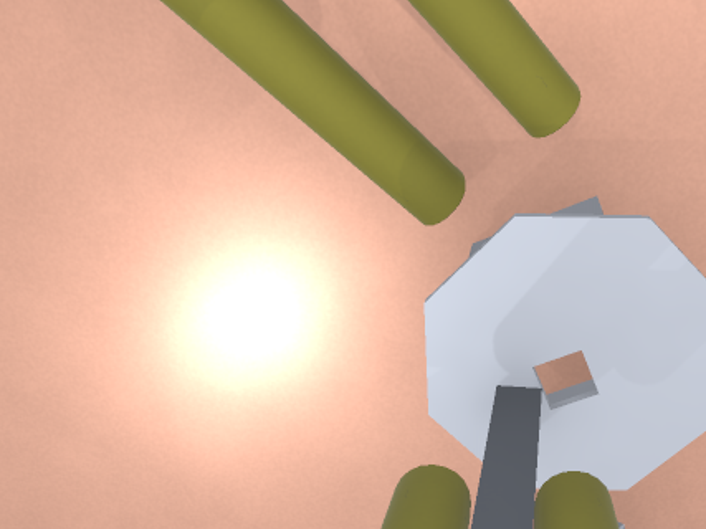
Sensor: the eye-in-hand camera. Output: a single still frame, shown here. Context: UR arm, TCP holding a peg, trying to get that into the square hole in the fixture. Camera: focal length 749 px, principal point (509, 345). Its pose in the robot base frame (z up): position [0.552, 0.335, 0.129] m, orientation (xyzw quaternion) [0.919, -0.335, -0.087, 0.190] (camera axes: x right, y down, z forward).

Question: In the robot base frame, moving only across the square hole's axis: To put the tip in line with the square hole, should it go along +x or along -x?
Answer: +x

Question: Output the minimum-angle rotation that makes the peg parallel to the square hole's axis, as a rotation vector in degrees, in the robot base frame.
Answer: [1, 2, 0]

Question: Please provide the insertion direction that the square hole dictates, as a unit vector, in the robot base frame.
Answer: [0.00, 0.00, -1.00]

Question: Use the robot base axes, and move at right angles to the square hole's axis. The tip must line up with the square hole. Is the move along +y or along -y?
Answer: -y

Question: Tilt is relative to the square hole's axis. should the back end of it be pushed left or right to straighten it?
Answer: right

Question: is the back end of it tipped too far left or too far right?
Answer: left

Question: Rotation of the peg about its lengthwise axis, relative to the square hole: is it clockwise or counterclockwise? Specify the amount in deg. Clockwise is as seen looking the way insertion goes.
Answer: Clockwise, 24°

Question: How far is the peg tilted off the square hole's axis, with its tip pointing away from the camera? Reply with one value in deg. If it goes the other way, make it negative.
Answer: -1

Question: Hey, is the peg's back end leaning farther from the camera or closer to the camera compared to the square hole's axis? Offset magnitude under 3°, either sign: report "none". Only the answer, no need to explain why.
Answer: none

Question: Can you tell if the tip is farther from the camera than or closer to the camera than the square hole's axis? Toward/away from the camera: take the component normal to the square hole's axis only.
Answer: Farther

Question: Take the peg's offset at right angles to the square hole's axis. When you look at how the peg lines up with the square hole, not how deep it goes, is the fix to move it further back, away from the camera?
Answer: No

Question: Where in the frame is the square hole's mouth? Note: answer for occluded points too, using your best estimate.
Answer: (565, 380)

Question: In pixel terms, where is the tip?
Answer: (518, 406)

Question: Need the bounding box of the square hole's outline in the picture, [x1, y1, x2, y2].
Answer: [532, 350, 599, 410]

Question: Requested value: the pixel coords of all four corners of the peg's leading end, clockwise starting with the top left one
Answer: (496, 385), (542, 388), (539, 427), (495, 424)

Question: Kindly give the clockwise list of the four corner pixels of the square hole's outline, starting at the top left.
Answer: (532, 367), (581, 350), (599, 393), (550, 410)

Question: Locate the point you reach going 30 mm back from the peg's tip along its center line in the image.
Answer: (504, 526)

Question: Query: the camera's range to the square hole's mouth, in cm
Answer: 11.8 cm

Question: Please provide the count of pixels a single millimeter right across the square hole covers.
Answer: 6.4

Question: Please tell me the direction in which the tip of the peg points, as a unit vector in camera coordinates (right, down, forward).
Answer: [0.07, -0.42, 0.90]

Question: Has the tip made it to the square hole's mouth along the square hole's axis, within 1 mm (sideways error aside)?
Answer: Yes

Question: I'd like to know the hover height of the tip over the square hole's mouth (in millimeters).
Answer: 0.4 mm

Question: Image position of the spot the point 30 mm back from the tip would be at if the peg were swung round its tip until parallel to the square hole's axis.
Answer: (513, 523)

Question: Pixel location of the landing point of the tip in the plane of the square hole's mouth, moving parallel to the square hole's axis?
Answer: (518, 405)

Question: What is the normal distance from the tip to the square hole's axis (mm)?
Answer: 8.8 mm
